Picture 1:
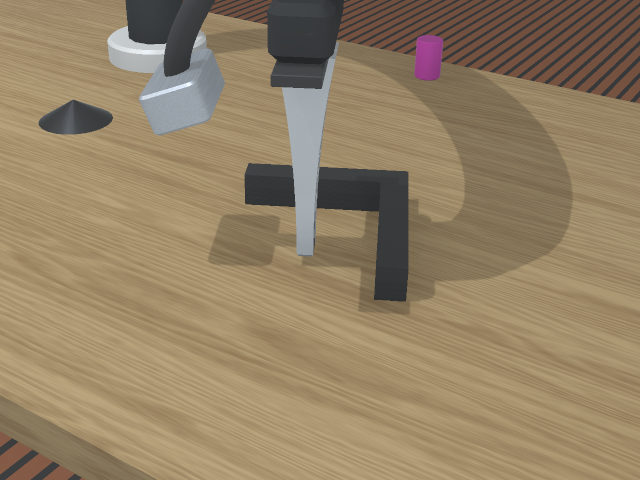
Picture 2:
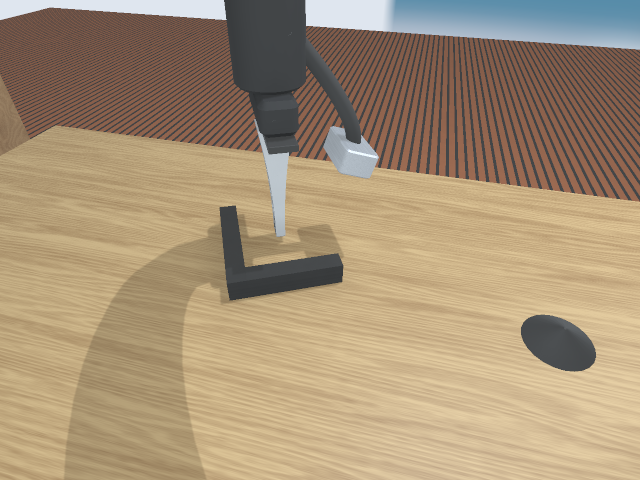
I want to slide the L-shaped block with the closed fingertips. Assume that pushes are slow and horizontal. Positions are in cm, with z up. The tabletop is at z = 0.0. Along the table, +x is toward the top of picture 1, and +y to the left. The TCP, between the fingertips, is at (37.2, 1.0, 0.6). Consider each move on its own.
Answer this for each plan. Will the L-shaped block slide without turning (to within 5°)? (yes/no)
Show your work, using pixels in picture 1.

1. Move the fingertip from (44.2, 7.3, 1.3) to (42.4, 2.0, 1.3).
Center of mass: (357, 210)
Path: (211, 182) to (291, 196)
Looking along the push, its line passes 0.1 cm right of the center of mass.
That leaves almost no lever to turn it.
Answer: yes

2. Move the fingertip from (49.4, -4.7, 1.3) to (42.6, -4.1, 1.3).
Center of mass: (357, 210)
Path: (390, 151) to (388, 197)
Looking along the push, its line passes 1.9 cm left of the center of mass.
Pushing on the left turns it clockwise.
Answer: no

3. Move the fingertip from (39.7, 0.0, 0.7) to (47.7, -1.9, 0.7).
Center of mass: (357, 210)
Path: (322, 227) to (350, 169)
Looking along the push, its line passes 1.7 cm left of the center of mass.
Pushing on the left turns it clockwise.
Answer: no

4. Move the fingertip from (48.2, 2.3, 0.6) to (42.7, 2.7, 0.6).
Center of mass: (357, 210)
Path: (290, 166) to (280, 204)
Looking along the push, its line passes 5.0 cm right of the center of mass.
Pushing on the right turns it counterclockwise.
Answer: no

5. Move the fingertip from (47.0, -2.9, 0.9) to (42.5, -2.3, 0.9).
Center of mass: (357, 210)
Path: (366, 171) to (358, 202)
The line of the push goes through the center of mass.
That leaves almost no lever to turn it.
Answer: yes

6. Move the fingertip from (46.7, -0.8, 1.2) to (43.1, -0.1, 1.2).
Center of mass: (357, 210)
Path: (335, 169) to (324, 193)
Looking along the push, its line passes 2.4 cm right of the center of mass.
Pushing on the right turns it counterclockwise.
Answer: no
